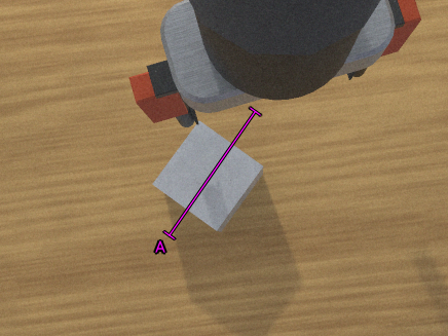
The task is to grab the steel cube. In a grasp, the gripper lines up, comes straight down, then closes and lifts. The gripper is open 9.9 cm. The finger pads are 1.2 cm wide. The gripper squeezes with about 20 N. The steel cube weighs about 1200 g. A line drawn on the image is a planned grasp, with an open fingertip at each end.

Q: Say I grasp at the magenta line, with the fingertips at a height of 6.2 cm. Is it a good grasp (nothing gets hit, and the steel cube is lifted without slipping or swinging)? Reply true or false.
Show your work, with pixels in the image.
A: Open fingertips: (169, 235) and (255, 111)
Way in: clear.
Between the pads: nothing. They close 0.9 cm short of it.
Answer: false
